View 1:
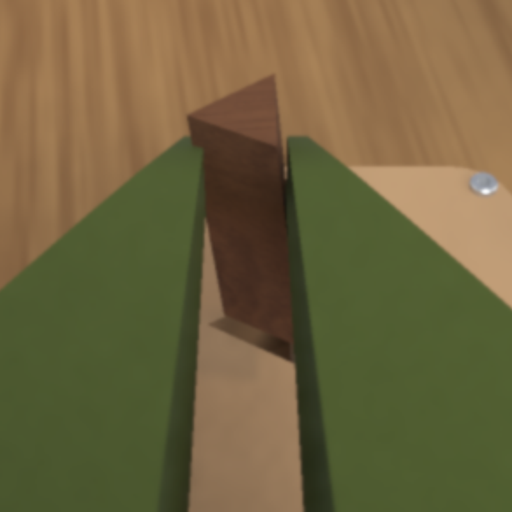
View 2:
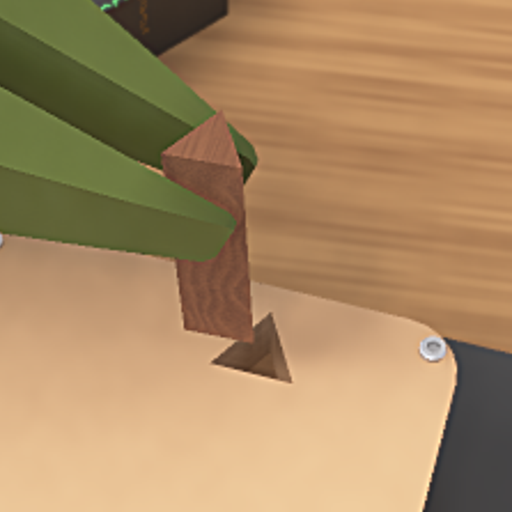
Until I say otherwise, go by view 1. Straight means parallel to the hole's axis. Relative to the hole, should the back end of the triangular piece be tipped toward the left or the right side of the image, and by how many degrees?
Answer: Toward the right side, 5 degrees
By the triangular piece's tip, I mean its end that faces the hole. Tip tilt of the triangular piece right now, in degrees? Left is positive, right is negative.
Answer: -5°
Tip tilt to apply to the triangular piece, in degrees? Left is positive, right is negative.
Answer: +5°
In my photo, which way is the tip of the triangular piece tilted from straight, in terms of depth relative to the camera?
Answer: Away from the camera
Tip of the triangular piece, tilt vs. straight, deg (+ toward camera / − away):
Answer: -5°
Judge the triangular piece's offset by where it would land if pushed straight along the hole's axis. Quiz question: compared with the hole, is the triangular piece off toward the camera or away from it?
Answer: Toward it
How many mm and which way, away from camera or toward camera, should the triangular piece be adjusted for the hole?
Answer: 5.8 mm away from the camera.
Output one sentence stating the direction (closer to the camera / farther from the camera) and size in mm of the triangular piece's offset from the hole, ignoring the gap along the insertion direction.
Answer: The triangular piece is 5.8 mm closer to the camera.
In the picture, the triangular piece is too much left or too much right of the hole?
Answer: Too much right
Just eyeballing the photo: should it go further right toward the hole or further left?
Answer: It should go further left.
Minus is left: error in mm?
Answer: 1.3 mm
